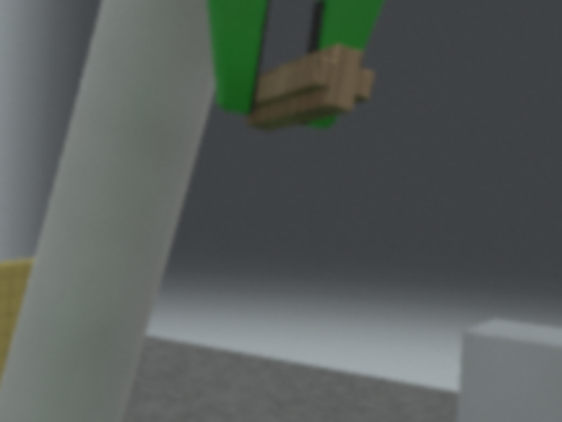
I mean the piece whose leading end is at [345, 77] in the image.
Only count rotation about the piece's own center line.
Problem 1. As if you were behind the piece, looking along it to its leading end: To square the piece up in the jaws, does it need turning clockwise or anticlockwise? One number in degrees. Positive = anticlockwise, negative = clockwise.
-5
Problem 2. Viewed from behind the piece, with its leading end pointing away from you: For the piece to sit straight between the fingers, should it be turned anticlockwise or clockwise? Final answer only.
clockwise
